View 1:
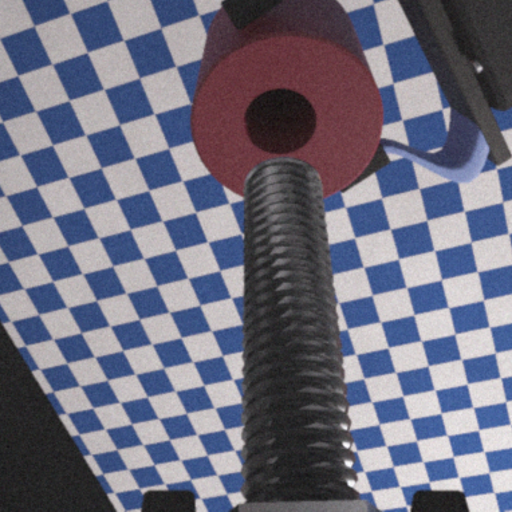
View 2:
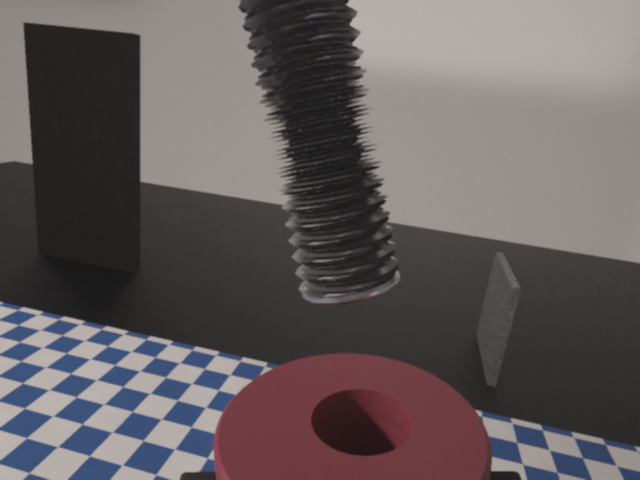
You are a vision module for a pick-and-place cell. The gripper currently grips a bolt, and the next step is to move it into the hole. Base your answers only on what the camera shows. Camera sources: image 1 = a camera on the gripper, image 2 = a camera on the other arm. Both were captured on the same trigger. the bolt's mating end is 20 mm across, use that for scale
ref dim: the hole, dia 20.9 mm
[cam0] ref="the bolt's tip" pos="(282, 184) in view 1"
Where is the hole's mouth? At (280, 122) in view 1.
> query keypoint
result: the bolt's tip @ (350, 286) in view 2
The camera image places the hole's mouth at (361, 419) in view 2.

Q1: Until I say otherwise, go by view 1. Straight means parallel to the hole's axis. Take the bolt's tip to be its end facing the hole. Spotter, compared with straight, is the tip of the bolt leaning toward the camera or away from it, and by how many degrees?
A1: Toward the camera, 12°

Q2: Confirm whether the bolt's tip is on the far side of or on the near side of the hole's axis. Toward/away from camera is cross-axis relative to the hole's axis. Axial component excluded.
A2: Far side

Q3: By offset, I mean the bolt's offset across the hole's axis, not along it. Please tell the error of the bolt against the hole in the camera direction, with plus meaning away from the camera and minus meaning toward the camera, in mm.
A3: +3 mm
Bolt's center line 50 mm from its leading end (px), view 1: (292, 361)
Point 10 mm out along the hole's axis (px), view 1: (281, 138)
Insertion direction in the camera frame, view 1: [0.01, -0.53, 0.85]
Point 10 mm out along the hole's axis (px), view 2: (361, 377)
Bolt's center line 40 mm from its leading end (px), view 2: (309, 73)
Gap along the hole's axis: 29 mm
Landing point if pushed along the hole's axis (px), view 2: (349, 414)
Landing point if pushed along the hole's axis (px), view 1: (279, 131)

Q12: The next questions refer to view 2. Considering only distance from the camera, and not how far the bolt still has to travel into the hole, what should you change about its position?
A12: Move it closer to the camera

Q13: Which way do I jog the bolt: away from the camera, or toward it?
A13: toward
